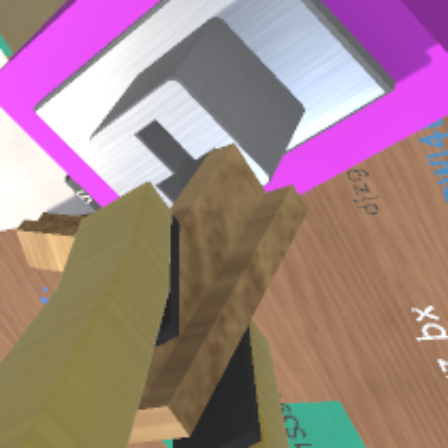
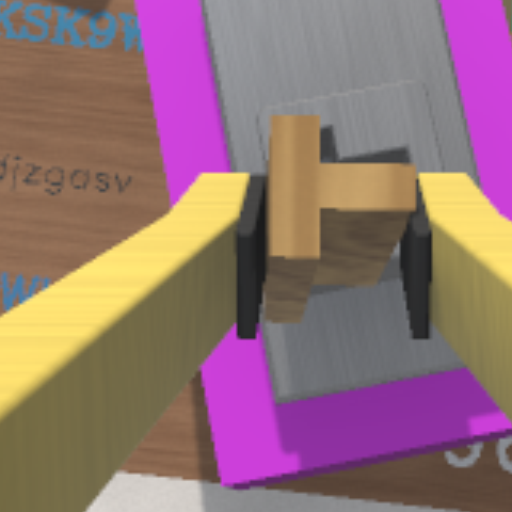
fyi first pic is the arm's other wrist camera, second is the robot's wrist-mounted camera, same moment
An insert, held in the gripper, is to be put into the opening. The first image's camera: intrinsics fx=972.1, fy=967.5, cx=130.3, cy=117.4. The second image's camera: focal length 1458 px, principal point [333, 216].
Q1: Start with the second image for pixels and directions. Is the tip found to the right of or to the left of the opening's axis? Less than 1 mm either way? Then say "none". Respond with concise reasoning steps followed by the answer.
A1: Tip at [319, 267], opening at [356, 176]
Gap along the axis ≈ 7.0 mm
Pushed straight in, it lands at [319, 275]
Its miss has a component of 37.1 px left
Scale that way ≈ 6.61 px/mm
Offset = 37.1 / 6.61 = 5.6 mm
Final answer: Left
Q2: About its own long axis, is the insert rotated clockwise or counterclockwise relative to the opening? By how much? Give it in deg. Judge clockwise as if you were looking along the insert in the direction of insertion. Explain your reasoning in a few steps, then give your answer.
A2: Across its tip, its midline runs from [263, 267] to [374, 268]
Matched to the opening, that would run from [264, 277] to [373, 257]
So it's rolled about 11° clockwise
Final answer: 11° clockwise
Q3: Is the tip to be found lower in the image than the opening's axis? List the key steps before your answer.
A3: Tip at [319, 267], opening at [356, 176]
Gap along the axis ≈ 7.0 mm
Pushed straight in, it lands at [319, 275]
Its miss has a component of 99.3 px toward the bottom of the picture
Scale that way ≈ 6.49 px/mm
Offset = 99.3 / 6.49 = 15.3 mm
Final answer: Yes
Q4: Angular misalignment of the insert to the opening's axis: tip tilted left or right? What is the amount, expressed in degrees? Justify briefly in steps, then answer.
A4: Tip at [319, 267]
50 mm back along its center line: [342, 188]
If it were straight, that would be at [318, 194]
The difference has a component of 24.4 px right
At about 8.93 px/mm, that's 24.4 / 8.93 = 2.7 mm
Its rear end leans asin(2.7 / 50) = 3° that way, so its tip points left
Final answer: 3° left
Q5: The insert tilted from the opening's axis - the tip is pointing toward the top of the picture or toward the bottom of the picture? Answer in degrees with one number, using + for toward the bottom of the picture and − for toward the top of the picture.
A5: 1
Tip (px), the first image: [246, 184]
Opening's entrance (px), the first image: [176, 159]
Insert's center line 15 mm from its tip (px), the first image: [214, 235]
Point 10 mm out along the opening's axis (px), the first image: [156, 192]
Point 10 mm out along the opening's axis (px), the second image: [358, 160]
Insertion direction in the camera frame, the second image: [-0.01, 0.20, 0.98]
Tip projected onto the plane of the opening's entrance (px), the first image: [258, 160]
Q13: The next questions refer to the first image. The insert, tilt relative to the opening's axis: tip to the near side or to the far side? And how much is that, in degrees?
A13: 1° to the far side
